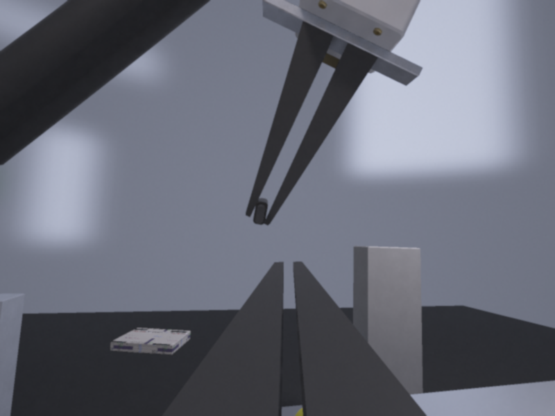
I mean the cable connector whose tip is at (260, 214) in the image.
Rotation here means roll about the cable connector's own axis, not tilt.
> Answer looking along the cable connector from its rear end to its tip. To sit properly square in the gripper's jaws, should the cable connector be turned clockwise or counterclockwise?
counterclockwise
